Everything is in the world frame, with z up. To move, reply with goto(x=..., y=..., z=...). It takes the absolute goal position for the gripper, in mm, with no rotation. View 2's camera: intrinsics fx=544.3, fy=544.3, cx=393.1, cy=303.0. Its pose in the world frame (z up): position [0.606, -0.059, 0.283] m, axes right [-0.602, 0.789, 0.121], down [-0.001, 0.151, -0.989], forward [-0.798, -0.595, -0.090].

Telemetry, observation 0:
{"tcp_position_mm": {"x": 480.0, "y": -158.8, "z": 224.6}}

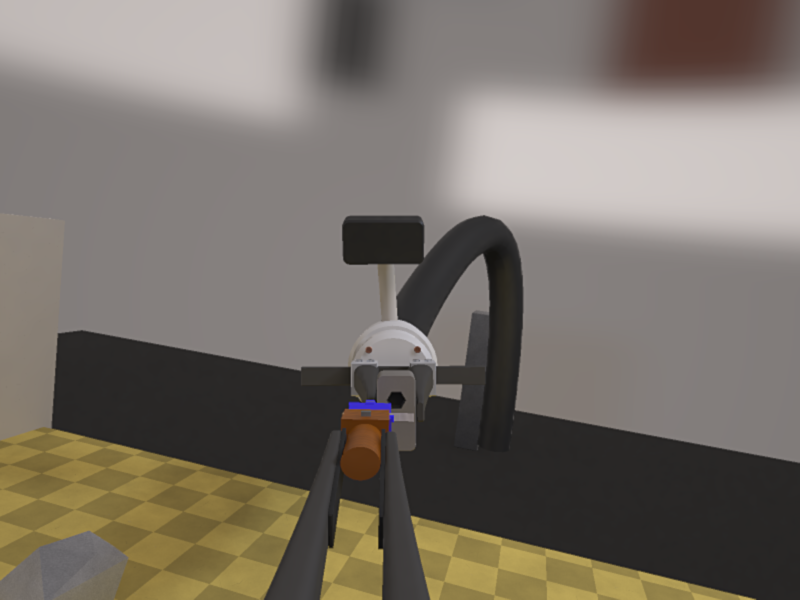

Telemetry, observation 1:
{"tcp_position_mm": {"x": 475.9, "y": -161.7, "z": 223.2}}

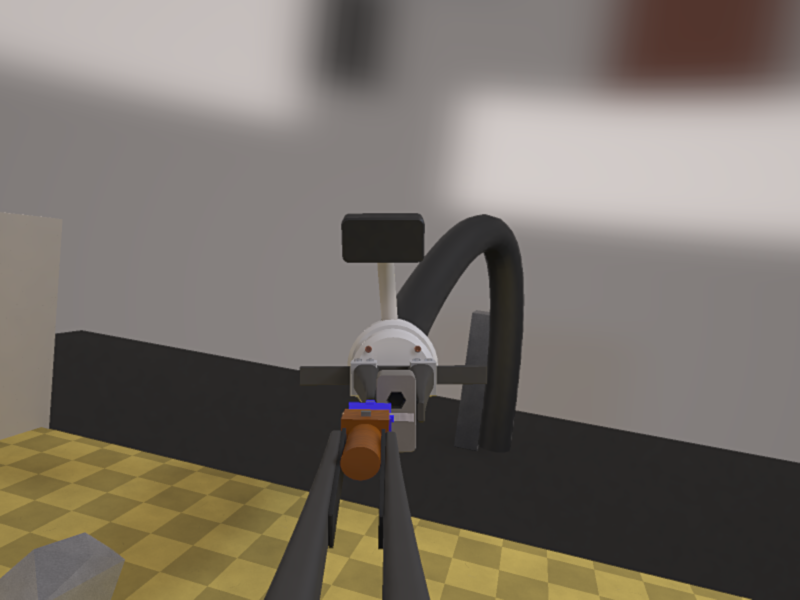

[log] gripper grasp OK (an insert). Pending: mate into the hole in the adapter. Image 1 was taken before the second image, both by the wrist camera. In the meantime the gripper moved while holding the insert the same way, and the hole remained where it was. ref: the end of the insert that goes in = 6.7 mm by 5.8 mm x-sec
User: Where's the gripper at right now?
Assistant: {"x": 475.9, "y": -161.7, "z": 223.2}
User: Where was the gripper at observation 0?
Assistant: {"x": 480.0, "y": -158.8, "z": 224.6}
